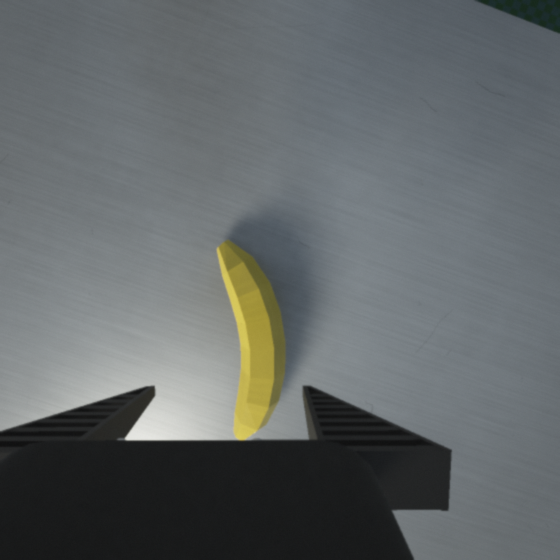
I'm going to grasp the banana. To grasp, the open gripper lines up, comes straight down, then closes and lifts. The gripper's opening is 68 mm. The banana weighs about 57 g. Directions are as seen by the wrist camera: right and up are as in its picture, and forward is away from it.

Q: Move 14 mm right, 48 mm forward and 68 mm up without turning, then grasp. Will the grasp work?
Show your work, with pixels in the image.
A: Open fingertips: (210, 252) and (318, 253)
Their height above the table: 15 mm
Way in: clear.
The fingers overlap it by 2 mm from their tips.
They meet a corner or a slope.
That's too steep for friction to hold.
Answer: No.

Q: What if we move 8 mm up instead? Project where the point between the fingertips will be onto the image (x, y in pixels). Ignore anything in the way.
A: (229, 373)

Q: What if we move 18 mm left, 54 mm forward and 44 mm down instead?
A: (216, 425)

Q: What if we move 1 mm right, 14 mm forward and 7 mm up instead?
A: (236, 366)

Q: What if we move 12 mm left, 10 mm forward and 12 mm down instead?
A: (209, 407)

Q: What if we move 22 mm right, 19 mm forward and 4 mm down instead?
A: (277, 384)

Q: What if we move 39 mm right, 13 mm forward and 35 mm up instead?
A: (310, 311)

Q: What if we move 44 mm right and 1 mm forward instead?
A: (322, 389)
